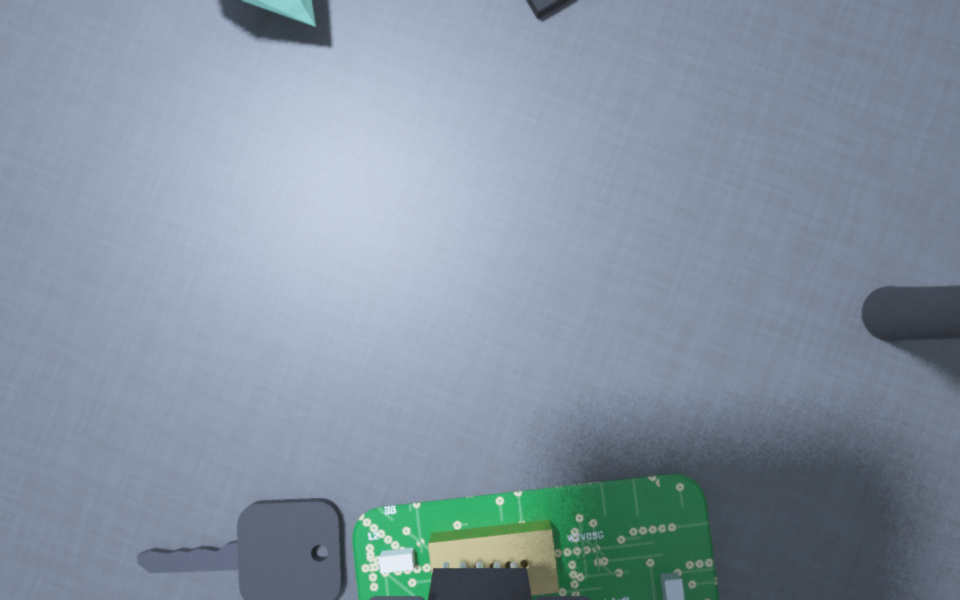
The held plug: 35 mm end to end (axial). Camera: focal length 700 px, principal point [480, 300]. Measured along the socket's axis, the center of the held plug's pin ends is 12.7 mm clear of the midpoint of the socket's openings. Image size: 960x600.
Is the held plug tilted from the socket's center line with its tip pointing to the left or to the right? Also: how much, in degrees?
Left, 1°

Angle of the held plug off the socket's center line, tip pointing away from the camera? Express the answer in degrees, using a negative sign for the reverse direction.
-2

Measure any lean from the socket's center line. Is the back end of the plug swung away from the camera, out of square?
Yes

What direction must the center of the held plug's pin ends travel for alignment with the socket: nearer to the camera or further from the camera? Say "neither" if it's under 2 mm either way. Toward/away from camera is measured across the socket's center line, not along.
Further

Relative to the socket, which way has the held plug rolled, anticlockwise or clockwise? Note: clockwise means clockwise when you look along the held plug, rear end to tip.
Clockwise

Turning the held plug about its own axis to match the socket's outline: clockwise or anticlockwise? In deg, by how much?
Anticlockwise, 7°

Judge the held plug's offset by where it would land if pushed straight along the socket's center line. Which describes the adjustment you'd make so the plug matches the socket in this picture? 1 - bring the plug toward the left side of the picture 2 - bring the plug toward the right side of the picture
2
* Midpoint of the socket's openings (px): [493, 567]
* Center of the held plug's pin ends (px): [480, 565]
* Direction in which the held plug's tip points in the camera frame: [0.00, -0.01, 1.00]
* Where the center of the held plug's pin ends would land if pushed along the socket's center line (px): [481, 545]
